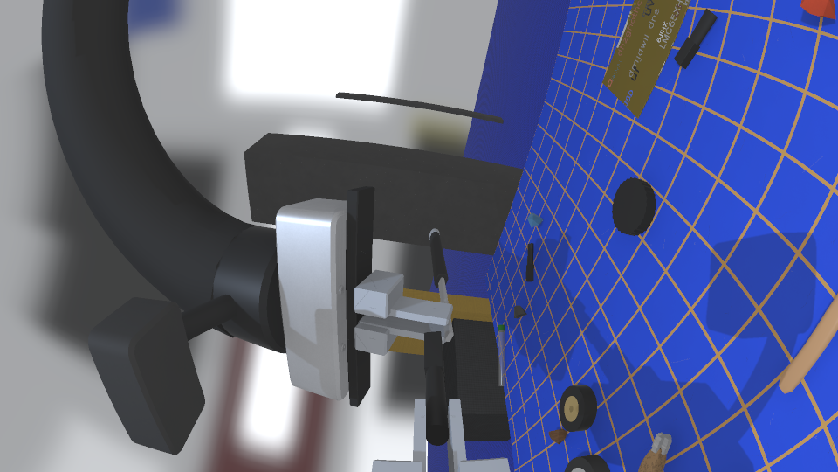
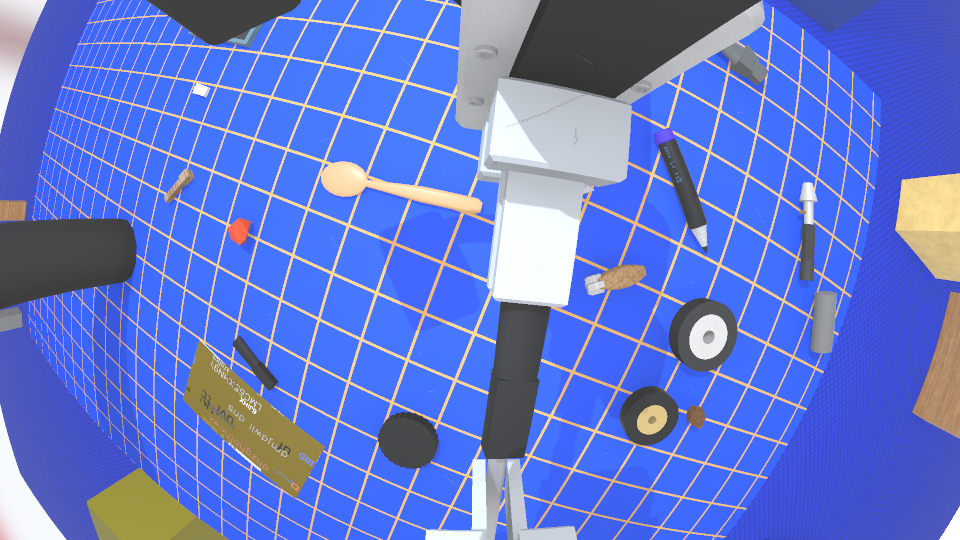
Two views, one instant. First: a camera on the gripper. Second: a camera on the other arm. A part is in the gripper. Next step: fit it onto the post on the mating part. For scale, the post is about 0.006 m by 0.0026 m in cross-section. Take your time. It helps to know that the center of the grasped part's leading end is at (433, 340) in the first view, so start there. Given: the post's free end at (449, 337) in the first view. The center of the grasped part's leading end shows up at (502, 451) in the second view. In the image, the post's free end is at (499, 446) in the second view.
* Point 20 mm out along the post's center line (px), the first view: (453, 363)
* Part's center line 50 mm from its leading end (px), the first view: (436, 423)
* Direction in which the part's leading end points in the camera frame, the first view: [0.02, -0.37, 0.93]
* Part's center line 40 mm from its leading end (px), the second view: (524, 319)
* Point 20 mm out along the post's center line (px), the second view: (506, 388)
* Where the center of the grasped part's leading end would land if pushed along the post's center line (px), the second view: (500, 460)
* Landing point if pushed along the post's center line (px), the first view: (433, 336)
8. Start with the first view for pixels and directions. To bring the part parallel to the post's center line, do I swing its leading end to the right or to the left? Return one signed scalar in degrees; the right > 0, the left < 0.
-1.2
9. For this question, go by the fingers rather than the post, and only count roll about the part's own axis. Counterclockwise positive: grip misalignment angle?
+7.0°
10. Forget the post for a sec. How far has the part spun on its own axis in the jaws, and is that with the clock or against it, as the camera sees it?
7.0 degrees against the clock
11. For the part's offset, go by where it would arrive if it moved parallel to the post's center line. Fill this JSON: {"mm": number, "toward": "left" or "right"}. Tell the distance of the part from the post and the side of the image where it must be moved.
{"mm": 8, "toward": "right"}
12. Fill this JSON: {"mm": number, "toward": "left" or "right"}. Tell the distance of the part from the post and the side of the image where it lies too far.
{"mm": 8, "toward": "left"}
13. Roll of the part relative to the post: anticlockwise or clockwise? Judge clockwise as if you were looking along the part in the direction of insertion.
Anticlockwise
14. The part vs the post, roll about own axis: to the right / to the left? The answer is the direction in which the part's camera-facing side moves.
Left
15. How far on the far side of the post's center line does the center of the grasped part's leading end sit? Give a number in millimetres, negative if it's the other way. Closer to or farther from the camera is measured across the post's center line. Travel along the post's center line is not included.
-1
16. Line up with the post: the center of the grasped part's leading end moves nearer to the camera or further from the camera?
Further
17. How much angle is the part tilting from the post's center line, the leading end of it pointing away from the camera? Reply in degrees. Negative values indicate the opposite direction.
-1.9
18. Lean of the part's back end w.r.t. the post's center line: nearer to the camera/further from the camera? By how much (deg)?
Further, 1.9°
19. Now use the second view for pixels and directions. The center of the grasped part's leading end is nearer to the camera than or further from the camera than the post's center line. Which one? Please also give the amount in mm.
Nearer, 8 mm
